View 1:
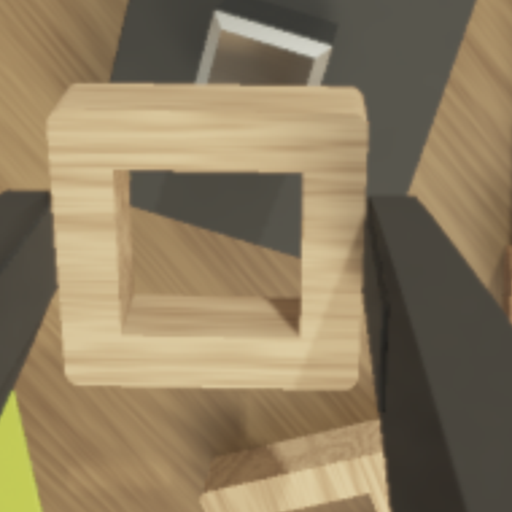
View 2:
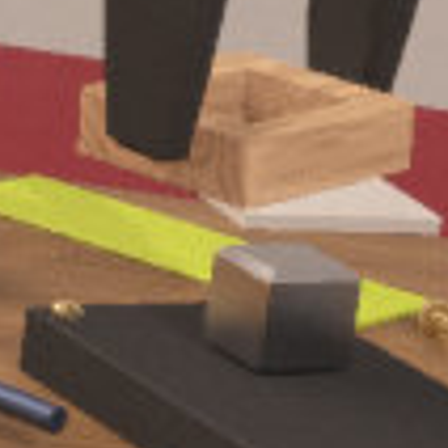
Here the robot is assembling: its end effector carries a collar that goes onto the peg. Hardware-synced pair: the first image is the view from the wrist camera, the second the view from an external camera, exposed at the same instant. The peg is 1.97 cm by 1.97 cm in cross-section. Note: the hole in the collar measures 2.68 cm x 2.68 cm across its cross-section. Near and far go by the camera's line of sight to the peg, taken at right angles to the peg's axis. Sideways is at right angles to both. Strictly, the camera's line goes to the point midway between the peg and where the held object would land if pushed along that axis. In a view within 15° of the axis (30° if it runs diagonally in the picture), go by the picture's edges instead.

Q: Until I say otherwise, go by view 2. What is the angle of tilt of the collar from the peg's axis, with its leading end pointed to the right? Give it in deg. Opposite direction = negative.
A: 4
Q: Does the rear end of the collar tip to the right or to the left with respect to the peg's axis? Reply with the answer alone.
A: left
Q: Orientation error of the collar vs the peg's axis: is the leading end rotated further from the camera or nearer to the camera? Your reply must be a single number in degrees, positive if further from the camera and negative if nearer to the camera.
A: 3
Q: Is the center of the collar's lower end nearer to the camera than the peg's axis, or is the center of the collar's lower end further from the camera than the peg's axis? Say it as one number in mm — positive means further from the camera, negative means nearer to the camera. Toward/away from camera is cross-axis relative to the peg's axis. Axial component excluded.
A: 15
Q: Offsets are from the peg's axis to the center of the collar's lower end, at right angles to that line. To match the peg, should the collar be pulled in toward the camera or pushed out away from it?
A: Pulled in
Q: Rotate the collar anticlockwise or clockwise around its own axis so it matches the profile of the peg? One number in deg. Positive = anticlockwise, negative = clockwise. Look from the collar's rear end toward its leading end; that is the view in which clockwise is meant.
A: -15
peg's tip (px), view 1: [255, 88]
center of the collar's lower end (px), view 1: [216, 220]
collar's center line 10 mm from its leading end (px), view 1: [210, 249]
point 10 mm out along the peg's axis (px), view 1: [246, 106]
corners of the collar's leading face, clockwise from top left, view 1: [65, 82], [363, 86], [354, 346], [82, 341]
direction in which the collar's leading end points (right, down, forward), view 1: [0.01, -0.35, 0.94]
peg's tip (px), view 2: [289, 255]
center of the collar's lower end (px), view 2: [243, 160]
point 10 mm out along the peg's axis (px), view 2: [297, 202]
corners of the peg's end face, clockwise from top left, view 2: [230, 244], [302, 242], [348, 267], [275, 269]
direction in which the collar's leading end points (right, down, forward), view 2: [-0.04, 0.95, 0.30]
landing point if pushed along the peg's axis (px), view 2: [234, 227]
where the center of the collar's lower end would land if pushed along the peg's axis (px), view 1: [229, 189]
